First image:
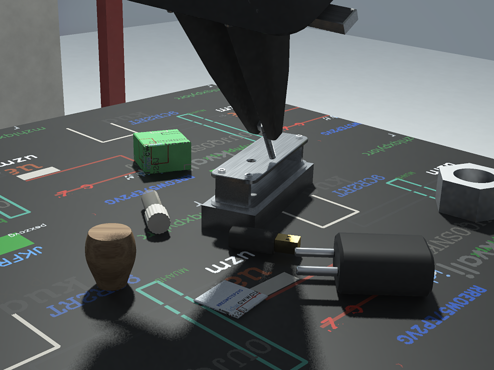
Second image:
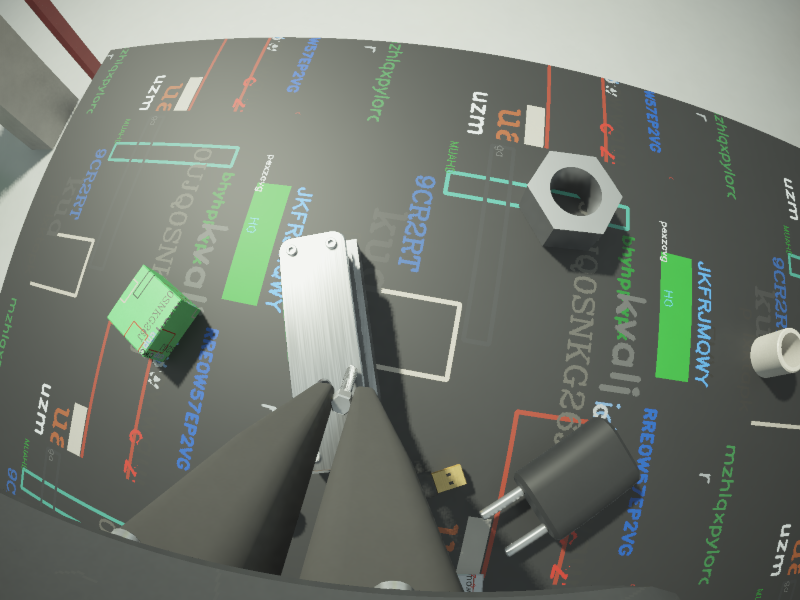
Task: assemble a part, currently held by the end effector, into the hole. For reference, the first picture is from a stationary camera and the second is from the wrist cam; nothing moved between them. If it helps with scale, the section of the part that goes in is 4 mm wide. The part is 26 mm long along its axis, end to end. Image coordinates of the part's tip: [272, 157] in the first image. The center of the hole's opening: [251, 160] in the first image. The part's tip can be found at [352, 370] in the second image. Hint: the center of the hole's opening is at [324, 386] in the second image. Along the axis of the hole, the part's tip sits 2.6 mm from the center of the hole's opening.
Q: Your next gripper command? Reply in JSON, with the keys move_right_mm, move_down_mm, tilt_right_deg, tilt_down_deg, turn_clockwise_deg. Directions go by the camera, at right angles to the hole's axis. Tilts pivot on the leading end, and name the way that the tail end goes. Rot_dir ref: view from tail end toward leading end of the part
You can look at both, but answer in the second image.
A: {"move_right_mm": -10.4, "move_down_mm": 5.6, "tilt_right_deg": -1, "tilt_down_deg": -29, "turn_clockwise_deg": 0}
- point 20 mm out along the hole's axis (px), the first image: [252, 126]
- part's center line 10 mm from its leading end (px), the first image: [269, 144]
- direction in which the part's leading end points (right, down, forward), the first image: [0.22, 0.67, 0.71]
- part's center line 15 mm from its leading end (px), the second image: [346, 388]
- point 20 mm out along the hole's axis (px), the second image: [310, 382]
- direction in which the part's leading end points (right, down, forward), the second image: [0.02, -0.24, 0.97]
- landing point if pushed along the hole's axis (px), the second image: [353, 371]
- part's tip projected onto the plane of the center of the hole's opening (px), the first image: [272, 161]

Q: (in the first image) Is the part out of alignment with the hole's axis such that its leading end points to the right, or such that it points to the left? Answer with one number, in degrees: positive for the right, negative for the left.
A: 13
